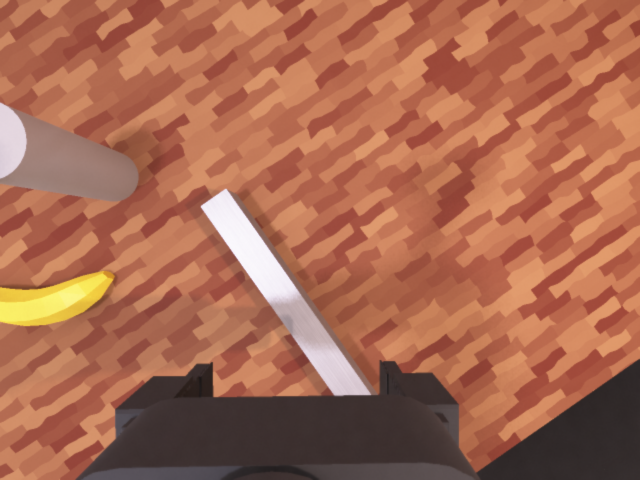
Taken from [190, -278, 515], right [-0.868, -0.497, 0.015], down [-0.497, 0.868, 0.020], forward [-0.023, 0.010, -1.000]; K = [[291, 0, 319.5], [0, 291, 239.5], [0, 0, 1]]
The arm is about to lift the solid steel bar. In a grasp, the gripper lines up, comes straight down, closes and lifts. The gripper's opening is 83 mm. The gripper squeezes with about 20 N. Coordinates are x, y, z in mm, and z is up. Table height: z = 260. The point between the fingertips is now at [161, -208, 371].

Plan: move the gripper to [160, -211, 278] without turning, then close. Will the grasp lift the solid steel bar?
No

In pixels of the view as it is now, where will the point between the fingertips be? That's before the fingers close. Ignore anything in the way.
[307, 323]

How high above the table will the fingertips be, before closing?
18 mm
